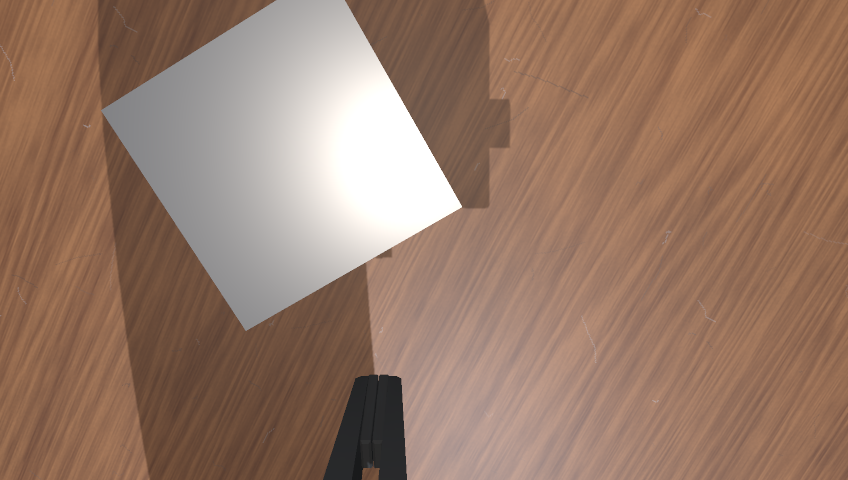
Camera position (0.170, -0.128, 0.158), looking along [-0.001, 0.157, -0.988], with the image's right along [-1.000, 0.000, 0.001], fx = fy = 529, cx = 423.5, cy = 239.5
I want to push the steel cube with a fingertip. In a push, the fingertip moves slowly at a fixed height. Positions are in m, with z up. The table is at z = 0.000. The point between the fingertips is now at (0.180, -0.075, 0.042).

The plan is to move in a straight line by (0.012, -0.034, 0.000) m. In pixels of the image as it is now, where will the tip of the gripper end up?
(324, 240)

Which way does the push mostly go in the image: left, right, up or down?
up

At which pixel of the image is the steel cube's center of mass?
(311, 158)

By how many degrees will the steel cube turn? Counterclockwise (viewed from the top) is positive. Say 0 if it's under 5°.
0
